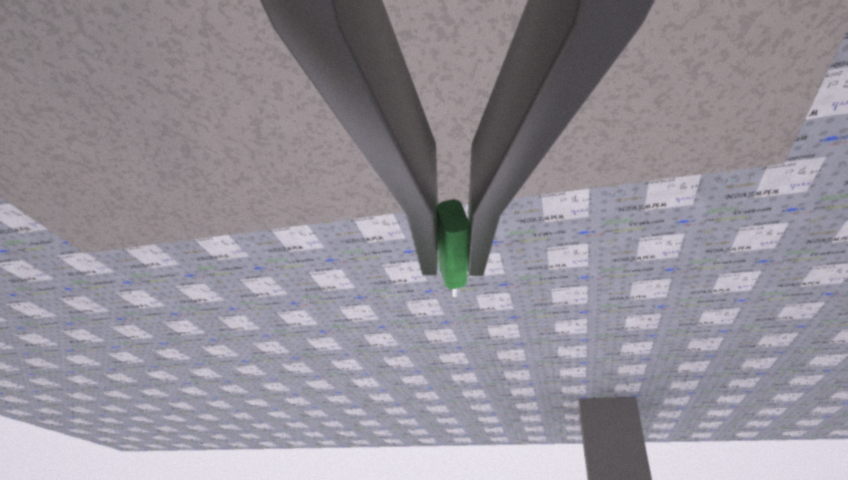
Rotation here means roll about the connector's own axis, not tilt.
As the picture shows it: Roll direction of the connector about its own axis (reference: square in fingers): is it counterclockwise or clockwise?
counterclockwise
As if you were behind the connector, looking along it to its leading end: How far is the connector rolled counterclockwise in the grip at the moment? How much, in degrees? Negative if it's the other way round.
17
